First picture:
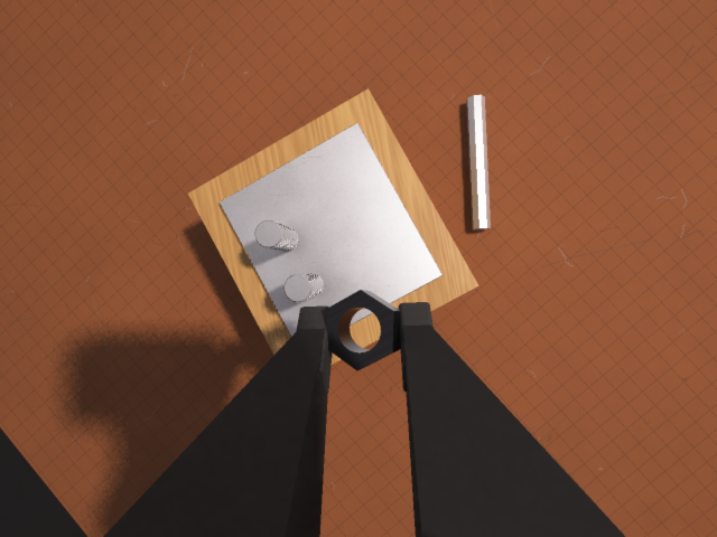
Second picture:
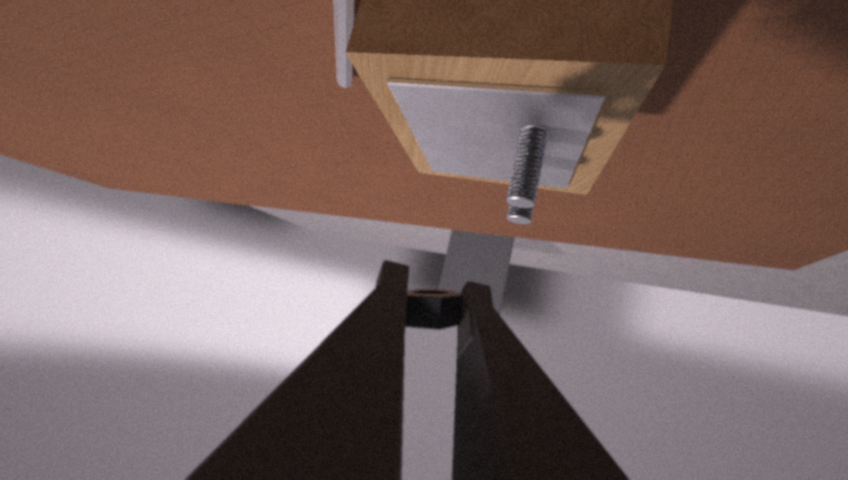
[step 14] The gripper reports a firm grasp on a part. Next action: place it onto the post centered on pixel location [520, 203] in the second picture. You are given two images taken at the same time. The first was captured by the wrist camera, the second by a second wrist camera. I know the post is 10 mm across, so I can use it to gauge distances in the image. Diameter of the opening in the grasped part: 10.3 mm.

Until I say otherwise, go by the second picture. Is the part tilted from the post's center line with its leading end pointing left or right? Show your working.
Leading end at [430, 292]
10 mm back along its center line: [429, 327]
If it were straight, that would be at [422, 327]
The difference has a component of 6.5 px right
At about 3.57 px/mm, that's 6.5 / 3.57 = 1.8 mm
Its back end leans asin(1.8 / 10) = 10° that way, so its leading end points left
Answer: Left
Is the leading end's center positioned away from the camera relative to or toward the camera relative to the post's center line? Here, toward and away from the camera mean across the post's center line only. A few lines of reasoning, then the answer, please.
The second picture: leading end at [430, 292], post at [520, 203]
The first picture: leading end at [369, 328], post at [297, 288]
Let g be the gap along the axis, d the offset away from the second picture's camera, and s the offset to the right in the second picture
s ≈ -21.4 mm
In the second picture it looks 28.4 mm out along the axis: 0.95 g + 0.31 d + 0.03 s = 28.4
In the first picture it looks 13.3 mm across the axis (down is positive): -0.98 d + 0.18 s = 13.3
Solving: g = 36.3 mm, d = -17.5 mm
Answer: Toward
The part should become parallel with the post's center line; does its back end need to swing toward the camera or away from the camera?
Toward
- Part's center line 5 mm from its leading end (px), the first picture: [363, 329]
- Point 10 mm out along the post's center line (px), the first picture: [290, 289]
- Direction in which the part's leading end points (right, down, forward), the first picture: [0.30, 0.10, 0.95]
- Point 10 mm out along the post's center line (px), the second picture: [515, 231]
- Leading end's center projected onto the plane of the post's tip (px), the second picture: [457, 172]
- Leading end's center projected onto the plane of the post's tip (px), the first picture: [374, 312]
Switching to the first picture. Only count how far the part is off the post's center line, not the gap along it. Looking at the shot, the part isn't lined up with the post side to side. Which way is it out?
Right
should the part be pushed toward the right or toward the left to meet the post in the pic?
toward the left
